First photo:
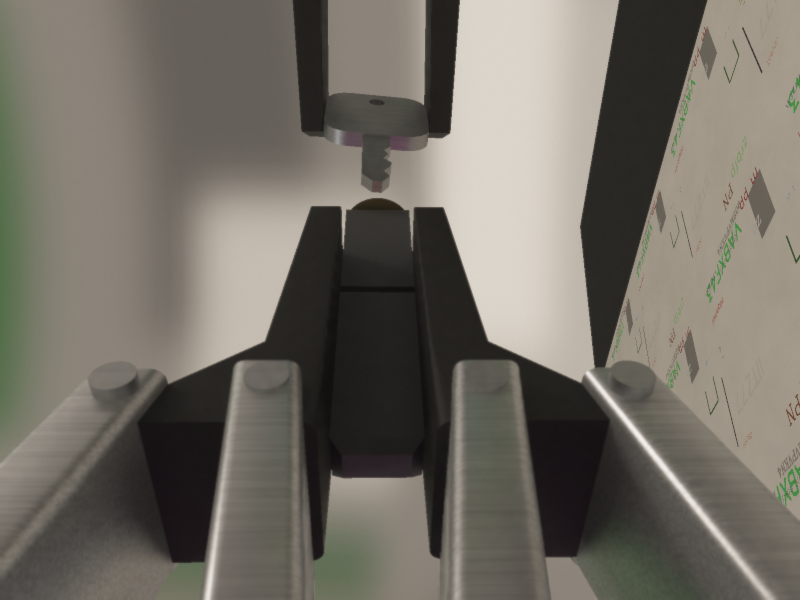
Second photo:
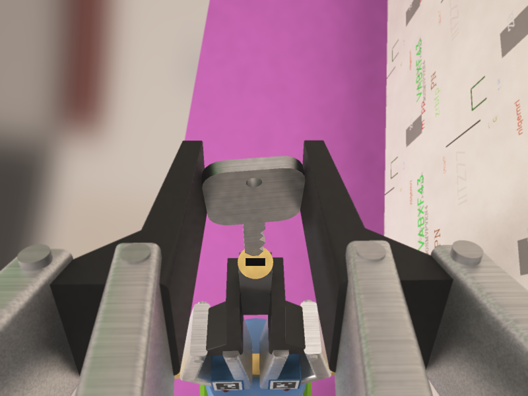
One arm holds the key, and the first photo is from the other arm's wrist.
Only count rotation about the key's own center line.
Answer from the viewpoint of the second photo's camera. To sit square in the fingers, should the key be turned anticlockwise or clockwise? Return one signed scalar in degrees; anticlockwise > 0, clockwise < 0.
-5

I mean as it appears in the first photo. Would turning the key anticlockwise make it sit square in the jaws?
yes

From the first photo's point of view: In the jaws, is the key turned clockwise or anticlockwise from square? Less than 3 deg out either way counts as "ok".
clockwise
